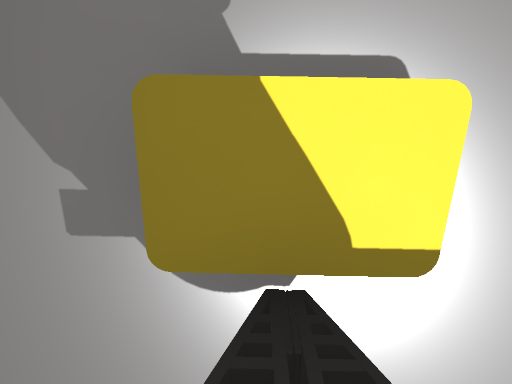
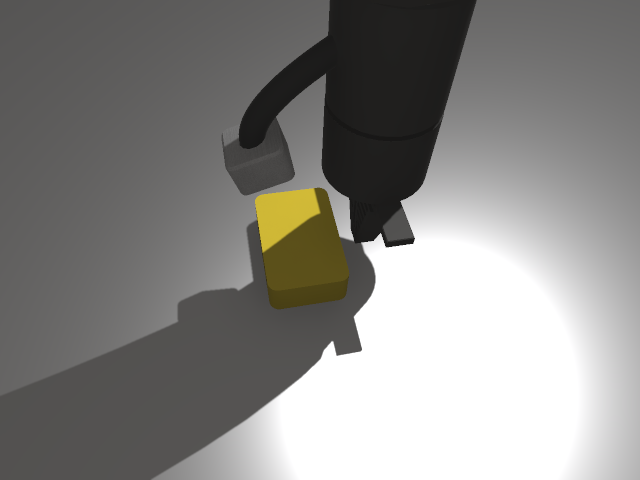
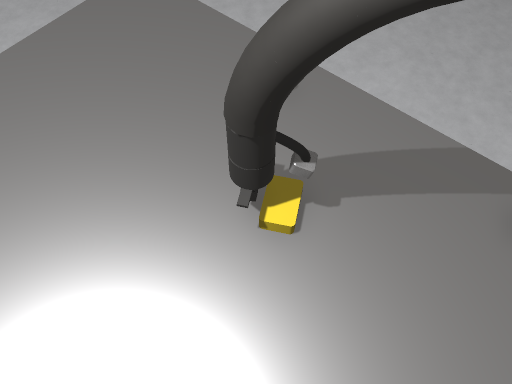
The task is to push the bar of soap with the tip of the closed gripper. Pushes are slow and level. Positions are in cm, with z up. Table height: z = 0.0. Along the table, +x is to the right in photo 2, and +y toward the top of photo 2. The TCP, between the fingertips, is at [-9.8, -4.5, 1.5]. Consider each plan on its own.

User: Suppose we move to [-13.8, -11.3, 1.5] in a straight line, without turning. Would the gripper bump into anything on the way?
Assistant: Yes

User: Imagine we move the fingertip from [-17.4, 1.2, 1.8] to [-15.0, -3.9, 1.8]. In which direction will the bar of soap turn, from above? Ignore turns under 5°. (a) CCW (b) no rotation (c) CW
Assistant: b

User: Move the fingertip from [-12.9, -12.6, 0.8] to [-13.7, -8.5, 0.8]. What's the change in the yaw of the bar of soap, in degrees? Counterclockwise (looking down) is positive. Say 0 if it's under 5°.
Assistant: 0

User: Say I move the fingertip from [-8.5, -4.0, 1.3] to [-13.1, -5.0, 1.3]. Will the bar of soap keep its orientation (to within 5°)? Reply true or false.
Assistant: true

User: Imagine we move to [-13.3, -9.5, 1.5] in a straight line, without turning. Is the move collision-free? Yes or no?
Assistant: No

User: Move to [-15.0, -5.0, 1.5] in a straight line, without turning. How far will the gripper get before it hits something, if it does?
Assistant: About 1.2 cm
